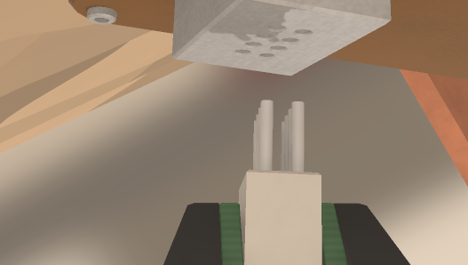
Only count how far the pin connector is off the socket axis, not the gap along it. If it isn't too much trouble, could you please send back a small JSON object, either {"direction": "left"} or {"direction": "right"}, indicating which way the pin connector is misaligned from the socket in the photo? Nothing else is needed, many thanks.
{"direction": "right"}

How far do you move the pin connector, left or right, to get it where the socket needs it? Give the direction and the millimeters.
0.9 mm left

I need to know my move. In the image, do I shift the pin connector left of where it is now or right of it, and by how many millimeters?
Left of it, 0.9 mm

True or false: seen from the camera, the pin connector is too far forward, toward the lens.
True

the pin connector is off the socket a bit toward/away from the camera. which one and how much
toward, 1.8 mm

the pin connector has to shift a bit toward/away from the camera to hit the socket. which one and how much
away, 1.8 mm
